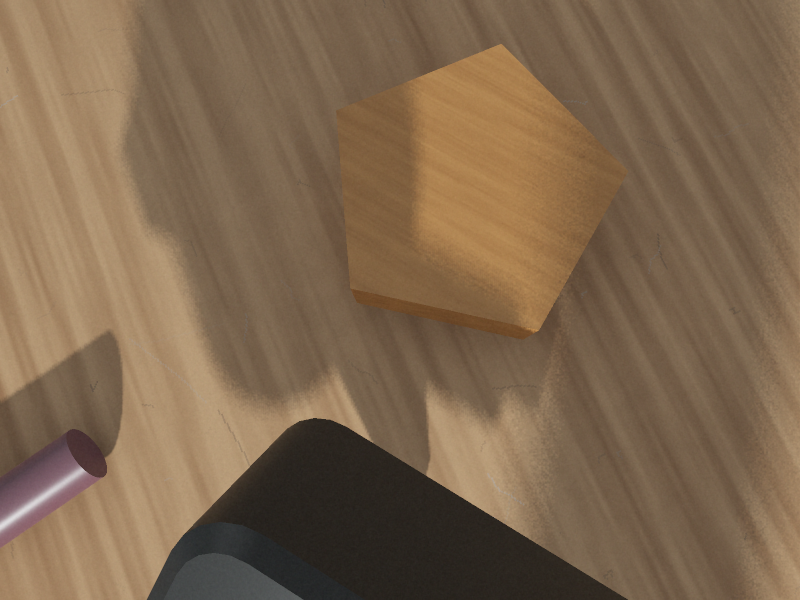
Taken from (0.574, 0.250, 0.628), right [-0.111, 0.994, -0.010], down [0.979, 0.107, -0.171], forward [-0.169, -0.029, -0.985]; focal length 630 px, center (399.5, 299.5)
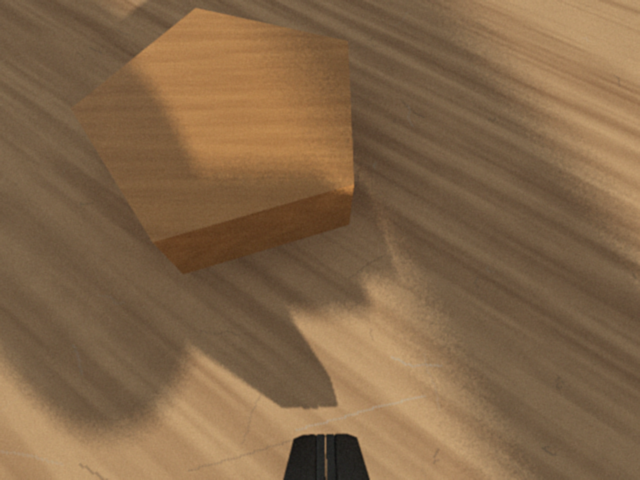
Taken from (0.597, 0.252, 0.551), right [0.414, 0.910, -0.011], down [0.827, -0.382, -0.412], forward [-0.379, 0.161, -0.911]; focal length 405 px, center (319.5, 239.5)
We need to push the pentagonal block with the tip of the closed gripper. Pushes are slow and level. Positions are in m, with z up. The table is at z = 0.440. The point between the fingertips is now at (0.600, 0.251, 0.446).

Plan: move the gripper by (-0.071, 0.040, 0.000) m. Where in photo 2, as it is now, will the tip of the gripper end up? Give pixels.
(347, 152)

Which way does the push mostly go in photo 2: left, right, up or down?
up

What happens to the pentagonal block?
It slides, and turns counterclockwise by about 25° (seen from above).
